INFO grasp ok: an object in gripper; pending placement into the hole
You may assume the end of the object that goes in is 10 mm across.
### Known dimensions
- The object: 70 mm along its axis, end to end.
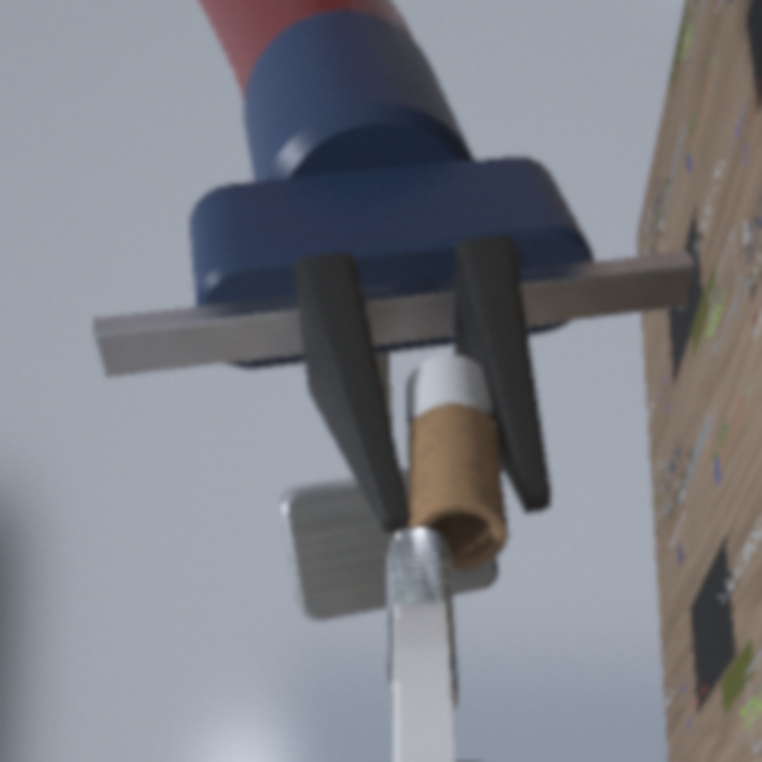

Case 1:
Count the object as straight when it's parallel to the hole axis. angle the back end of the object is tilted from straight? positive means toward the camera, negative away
+11.0°

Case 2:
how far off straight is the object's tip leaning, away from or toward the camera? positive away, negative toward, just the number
+11.0°

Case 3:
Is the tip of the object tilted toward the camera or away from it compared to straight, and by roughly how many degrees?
Away from the camera, 11.0°

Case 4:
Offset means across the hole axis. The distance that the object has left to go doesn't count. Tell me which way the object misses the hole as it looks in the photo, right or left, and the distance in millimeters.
Left, 6.8 millimeters

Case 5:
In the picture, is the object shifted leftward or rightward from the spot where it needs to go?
It's shifted leftward.
